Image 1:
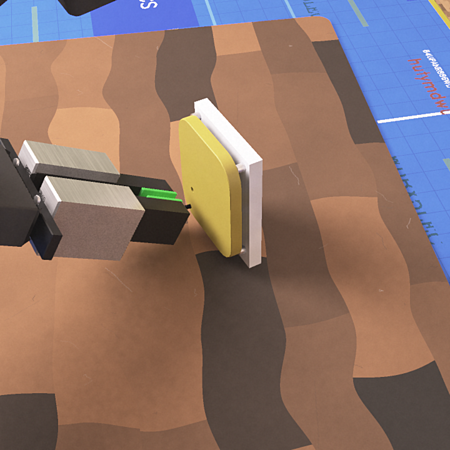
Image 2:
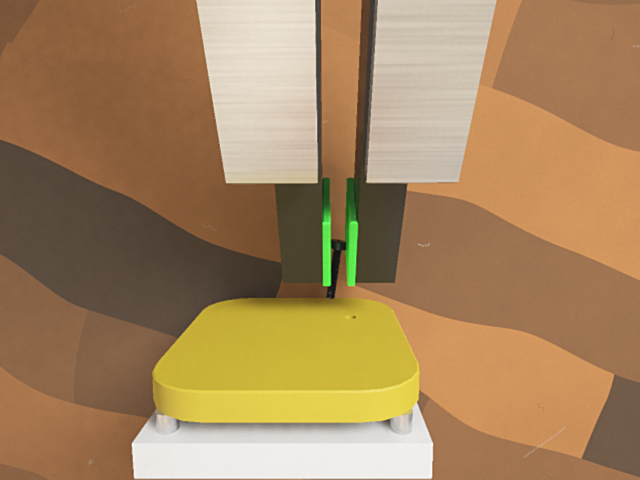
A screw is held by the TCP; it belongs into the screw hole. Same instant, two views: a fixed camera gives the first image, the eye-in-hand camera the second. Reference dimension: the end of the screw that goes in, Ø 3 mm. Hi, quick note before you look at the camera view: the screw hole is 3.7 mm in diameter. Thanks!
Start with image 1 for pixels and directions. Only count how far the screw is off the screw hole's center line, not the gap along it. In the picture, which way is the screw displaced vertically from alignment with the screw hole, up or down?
Down
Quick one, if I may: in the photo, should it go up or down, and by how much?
Up, 8.9 mm
